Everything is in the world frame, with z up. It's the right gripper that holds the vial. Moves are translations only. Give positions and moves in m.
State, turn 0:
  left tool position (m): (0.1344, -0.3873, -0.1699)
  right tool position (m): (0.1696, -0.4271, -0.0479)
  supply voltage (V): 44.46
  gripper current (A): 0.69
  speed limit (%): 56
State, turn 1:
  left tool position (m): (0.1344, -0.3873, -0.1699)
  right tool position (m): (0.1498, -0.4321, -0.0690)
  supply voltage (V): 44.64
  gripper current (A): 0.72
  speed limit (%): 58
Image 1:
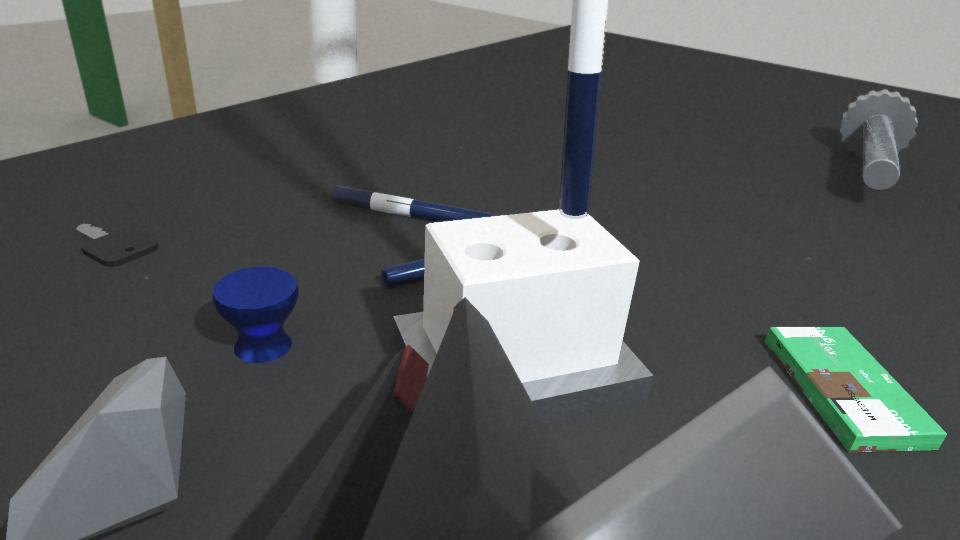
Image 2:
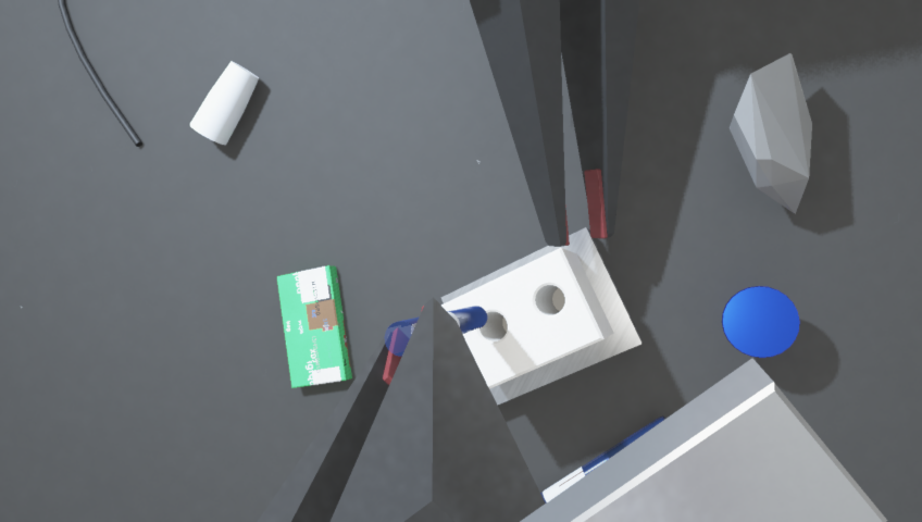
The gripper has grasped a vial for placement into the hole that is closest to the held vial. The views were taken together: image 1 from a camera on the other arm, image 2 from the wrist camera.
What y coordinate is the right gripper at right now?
-0.4321
